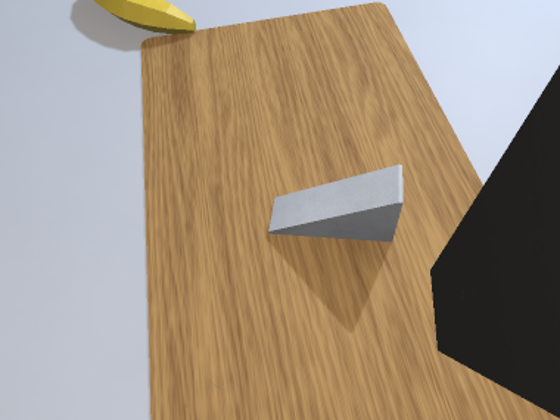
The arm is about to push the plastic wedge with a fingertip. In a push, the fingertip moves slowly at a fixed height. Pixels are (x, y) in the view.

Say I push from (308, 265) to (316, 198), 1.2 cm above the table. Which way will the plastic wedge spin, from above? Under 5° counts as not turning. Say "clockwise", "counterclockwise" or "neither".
clockwise
